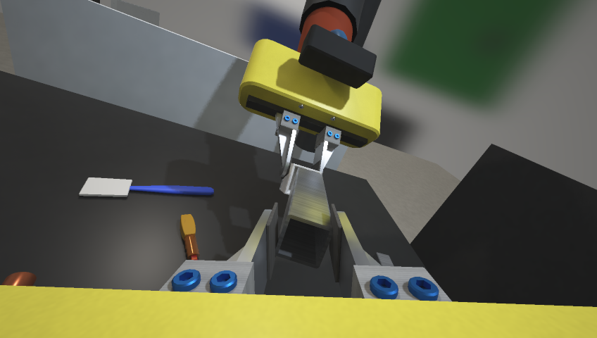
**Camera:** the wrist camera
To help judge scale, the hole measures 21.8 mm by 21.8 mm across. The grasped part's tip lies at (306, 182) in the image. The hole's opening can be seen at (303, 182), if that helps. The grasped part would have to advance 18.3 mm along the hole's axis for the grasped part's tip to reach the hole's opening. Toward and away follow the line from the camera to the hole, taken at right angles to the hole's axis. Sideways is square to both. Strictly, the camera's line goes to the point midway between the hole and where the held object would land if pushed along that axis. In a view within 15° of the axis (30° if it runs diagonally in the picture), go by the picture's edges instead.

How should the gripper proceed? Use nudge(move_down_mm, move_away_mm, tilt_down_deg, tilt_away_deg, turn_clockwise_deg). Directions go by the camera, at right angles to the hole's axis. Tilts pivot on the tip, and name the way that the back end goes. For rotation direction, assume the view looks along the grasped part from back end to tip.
nudge(1.2, 3.6, -16, 11, 0)
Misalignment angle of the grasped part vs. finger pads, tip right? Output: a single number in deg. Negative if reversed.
+0.9
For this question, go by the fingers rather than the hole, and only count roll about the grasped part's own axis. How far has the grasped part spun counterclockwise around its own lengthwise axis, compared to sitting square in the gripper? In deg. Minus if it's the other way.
-17.6
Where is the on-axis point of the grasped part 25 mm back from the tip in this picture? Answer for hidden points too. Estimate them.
(305, 193)
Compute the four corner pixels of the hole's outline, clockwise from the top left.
(295, 167), (318, 174), (311, 198), (288, 191)
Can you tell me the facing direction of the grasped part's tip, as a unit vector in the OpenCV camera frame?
[0.05, -0.24, 0.97]
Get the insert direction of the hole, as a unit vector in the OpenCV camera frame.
[-0.24, -0.06, 0.97]
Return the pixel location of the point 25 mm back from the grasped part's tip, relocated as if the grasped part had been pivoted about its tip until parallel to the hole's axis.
(316, 187)
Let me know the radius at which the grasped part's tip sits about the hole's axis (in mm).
4
